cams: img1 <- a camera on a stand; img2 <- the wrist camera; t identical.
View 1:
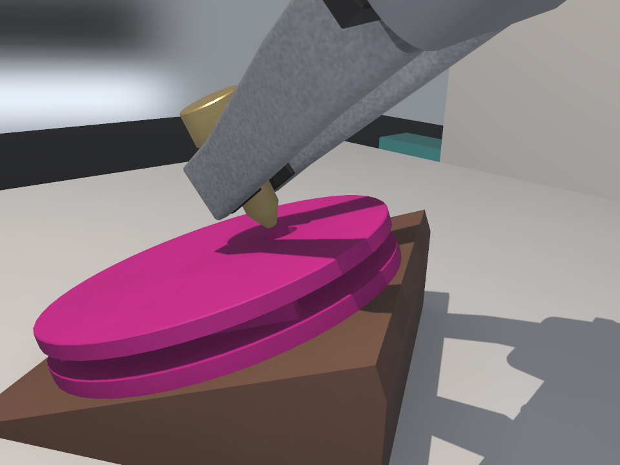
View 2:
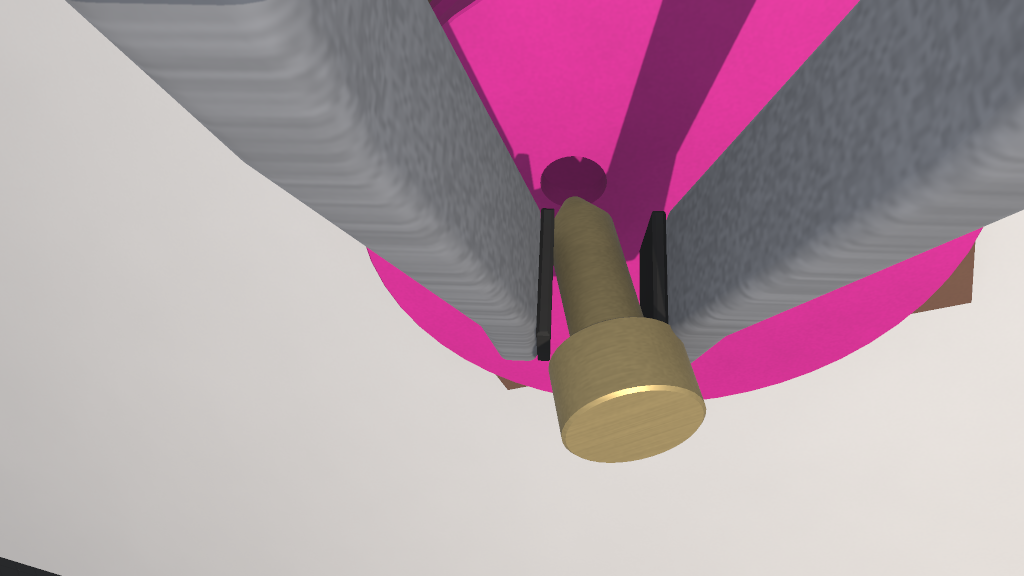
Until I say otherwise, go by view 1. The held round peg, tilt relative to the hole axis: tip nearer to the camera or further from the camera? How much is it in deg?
Further, 7.7°
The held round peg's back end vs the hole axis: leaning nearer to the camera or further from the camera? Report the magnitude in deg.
Nearer, 7.7°
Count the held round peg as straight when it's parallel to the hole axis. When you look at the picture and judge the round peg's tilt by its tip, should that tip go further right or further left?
The tip should go further left.
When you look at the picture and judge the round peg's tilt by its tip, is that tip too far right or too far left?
The tip is too far right.
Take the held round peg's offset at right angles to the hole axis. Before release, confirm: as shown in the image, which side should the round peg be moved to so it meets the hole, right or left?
Right
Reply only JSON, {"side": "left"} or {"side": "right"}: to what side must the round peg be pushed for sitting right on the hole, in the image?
{"side": "right"}
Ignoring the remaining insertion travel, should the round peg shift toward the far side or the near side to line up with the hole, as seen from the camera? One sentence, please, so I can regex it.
It should shift toward the near side.
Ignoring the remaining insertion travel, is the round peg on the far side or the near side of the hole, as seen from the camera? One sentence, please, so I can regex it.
It is on the far side.
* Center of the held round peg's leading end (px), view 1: (271, 225)
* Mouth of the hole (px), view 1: (279, 233)
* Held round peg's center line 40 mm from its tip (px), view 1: (218, 118)
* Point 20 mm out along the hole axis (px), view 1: (261, 177)
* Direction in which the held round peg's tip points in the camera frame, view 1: [0.40, 0.84, 0.36]
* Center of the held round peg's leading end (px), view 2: (573, 204)
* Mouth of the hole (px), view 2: (573, 182)
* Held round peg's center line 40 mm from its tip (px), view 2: (623, 388)
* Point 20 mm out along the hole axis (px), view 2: (572, 262)
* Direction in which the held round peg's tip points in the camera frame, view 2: [-0.12, -0.75, 0.65]
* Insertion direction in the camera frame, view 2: [0.07, -0.75, 0.65]
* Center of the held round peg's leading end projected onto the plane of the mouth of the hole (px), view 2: (573, 192)
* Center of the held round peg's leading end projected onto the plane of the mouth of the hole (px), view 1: (274, 234)
